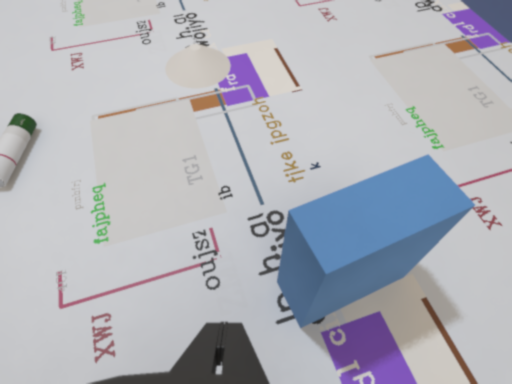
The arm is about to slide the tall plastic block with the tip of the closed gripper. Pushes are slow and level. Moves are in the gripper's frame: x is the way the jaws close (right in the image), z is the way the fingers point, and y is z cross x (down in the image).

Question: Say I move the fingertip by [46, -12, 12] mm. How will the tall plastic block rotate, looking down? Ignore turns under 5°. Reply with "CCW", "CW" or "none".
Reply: CCW

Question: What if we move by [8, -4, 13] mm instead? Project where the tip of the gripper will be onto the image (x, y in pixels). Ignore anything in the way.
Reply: [247, 302]

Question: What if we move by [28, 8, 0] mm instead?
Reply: [301, 351]
